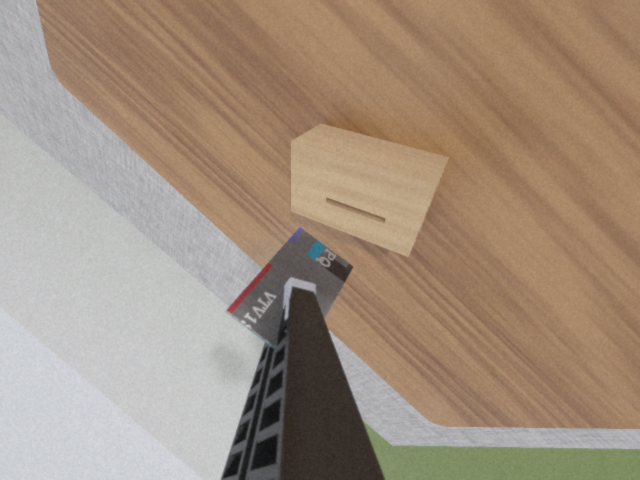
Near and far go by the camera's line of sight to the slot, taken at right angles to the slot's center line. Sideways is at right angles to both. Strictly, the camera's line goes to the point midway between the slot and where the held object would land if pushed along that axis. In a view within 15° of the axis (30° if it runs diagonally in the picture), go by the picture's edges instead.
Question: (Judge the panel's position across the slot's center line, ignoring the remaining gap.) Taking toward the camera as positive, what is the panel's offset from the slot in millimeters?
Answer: -10.3 mm

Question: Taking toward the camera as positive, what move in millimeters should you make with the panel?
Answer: 10.3 mm

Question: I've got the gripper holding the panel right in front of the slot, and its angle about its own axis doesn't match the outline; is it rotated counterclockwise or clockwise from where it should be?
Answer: It's rotated 22° clockwise from where it should be.

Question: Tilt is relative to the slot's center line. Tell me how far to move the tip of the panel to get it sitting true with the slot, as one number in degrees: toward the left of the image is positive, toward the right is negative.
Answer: -2°

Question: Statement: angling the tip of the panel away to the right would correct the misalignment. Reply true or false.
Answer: true

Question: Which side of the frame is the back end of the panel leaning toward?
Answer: Right
